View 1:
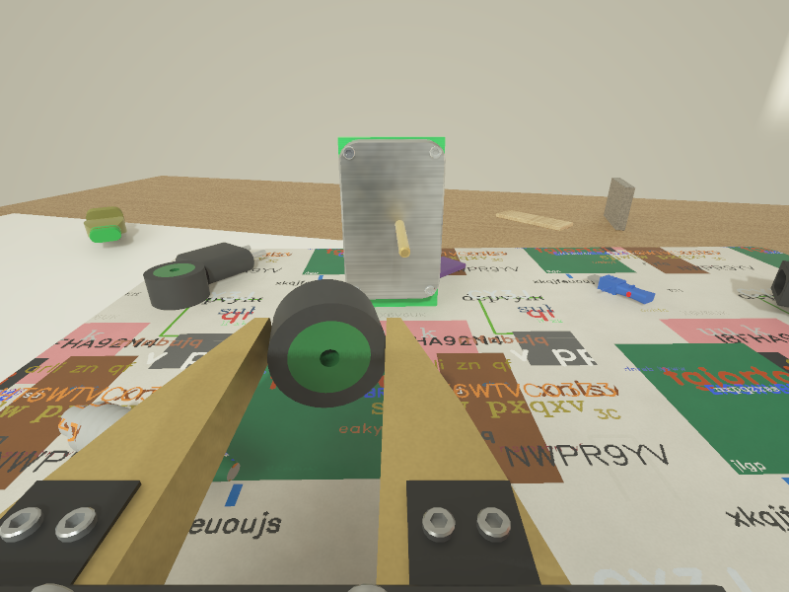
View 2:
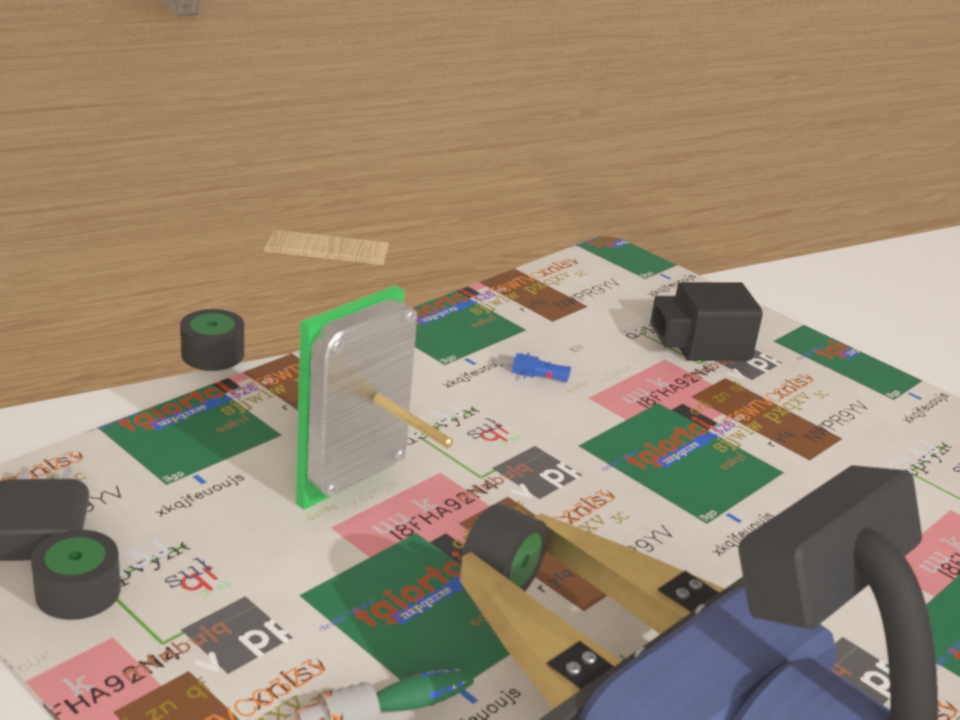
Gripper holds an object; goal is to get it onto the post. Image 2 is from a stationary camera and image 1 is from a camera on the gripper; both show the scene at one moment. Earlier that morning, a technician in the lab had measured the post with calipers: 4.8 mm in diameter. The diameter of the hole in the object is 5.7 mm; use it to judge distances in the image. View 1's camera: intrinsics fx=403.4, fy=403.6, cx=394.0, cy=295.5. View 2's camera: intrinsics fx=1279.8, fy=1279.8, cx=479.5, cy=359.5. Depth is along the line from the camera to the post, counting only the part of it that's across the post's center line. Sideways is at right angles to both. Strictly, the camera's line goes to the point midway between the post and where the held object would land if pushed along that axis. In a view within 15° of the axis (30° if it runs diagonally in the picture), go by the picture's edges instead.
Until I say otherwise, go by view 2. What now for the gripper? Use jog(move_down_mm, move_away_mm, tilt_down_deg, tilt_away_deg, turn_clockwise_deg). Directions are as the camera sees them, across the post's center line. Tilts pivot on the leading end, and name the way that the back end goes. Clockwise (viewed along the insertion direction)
jog(-26.0, 14.2, 8, -5, 0)
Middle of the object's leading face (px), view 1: [326, 327]
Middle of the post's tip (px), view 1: [404, 252]
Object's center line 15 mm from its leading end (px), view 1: [328, 350]
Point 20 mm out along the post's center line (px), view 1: [408, 270]
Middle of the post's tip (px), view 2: [450, 444]
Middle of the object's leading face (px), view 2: [483, 541]
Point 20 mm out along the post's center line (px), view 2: [484, 465]
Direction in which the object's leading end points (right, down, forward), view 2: [-0.83, -0.31, 0.46]
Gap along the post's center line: 4.71 cm
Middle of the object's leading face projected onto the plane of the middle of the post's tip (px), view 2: [400, 486]
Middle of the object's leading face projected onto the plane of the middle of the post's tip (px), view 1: [339, 273]

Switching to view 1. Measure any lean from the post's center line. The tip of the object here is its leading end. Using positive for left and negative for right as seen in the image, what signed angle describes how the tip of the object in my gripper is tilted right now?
10°
